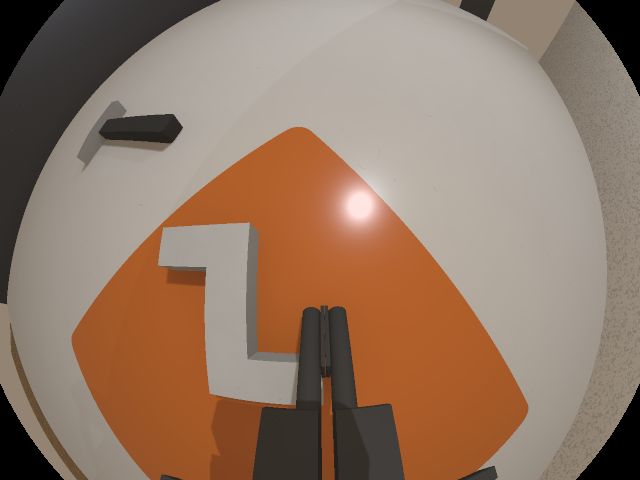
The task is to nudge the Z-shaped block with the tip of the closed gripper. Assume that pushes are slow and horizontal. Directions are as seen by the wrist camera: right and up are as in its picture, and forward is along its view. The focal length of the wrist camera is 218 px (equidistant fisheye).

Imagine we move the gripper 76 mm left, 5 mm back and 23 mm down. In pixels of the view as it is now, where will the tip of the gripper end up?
(198, 341)

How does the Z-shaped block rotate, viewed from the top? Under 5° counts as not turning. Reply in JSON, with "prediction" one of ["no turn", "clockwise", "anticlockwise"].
{"prediction": "clockwise"}

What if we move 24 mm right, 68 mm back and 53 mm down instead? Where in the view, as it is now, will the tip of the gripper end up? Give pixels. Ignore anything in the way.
(388, 478)
